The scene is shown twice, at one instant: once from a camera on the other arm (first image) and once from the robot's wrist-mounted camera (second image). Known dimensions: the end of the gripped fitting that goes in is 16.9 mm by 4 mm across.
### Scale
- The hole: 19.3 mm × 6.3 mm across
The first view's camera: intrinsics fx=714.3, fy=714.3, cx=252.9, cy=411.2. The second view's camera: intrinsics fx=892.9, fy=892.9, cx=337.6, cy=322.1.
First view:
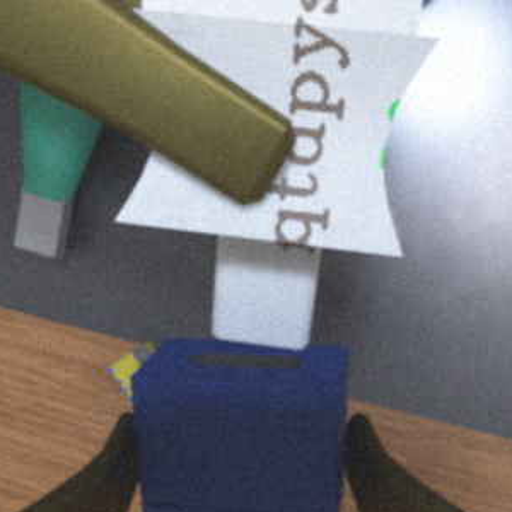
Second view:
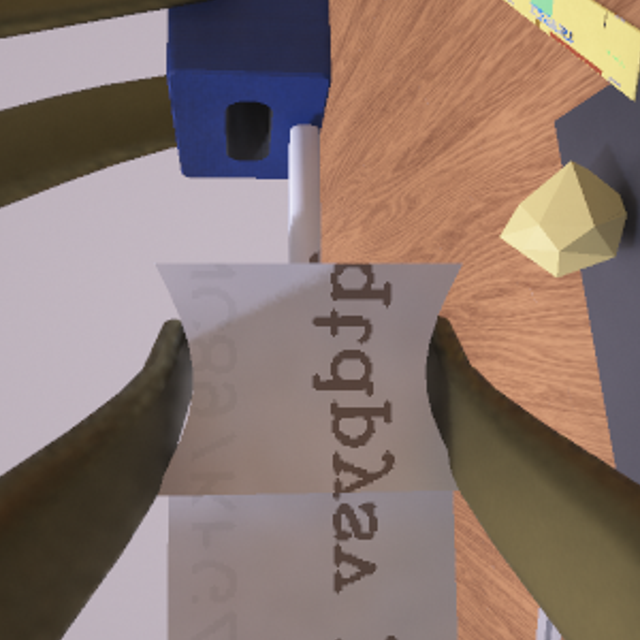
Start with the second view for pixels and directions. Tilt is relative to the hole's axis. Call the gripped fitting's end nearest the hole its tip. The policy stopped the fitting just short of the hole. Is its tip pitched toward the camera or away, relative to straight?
Its tip is pitched toward the camera.
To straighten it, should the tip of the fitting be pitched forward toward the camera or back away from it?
The tip should be pitched back away from the camera.
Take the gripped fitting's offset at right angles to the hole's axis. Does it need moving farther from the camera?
No.
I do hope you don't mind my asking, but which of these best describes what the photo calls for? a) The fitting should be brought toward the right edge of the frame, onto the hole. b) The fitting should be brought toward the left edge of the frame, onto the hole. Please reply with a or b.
b
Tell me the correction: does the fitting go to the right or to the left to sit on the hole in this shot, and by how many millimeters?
To the left, 7.7 millimeters
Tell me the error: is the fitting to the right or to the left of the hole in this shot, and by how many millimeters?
To the right, 7.7 millimeters
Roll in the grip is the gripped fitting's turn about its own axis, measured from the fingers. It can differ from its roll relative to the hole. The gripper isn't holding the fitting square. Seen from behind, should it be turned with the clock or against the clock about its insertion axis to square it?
It should be turned against the clock.
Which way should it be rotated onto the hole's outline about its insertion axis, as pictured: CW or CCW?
CW
